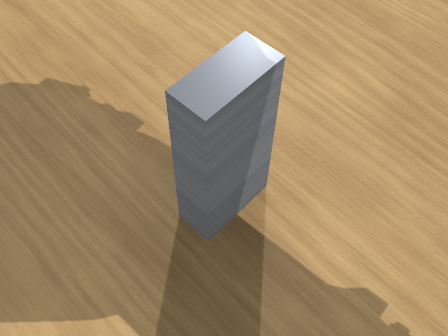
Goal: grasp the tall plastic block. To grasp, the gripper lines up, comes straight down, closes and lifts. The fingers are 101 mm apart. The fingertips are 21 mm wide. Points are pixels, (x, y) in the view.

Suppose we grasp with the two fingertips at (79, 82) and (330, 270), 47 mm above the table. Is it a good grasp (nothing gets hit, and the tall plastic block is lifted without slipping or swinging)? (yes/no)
yes
